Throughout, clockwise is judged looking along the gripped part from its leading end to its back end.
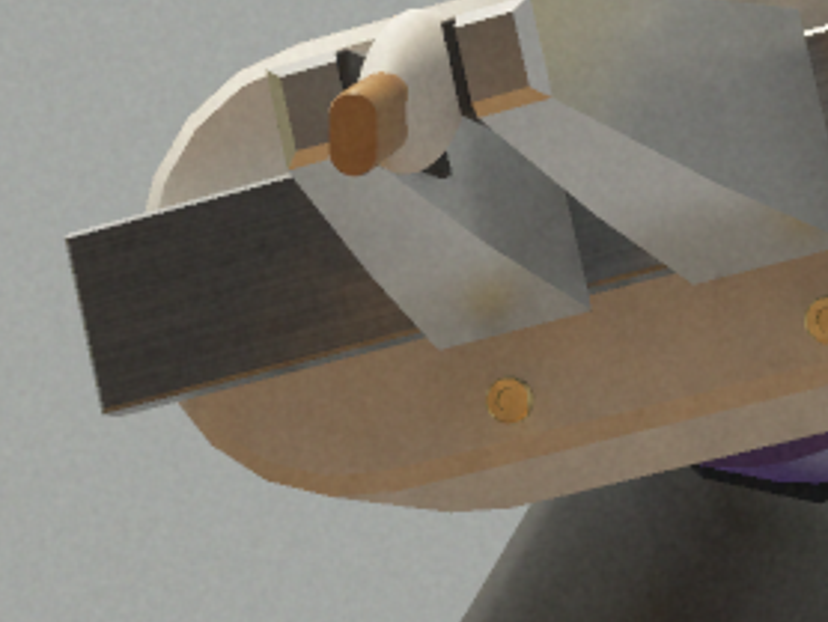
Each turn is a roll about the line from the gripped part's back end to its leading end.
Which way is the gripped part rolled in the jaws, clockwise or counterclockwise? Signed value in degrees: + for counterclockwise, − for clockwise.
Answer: -17
